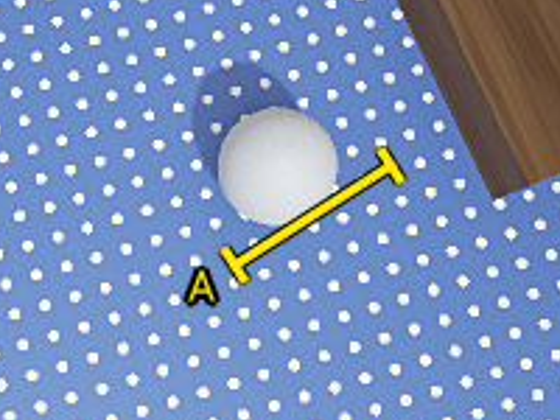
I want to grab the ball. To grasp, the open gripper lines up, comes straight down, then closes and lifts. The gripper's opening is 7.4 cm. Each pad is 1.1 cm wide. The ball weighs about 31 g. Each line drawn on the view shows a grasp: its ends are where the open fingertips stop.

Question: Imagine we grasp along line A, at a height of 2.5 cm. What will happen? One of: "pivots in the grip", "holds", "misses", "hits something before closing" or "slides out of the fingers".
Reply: slides out of the fingers
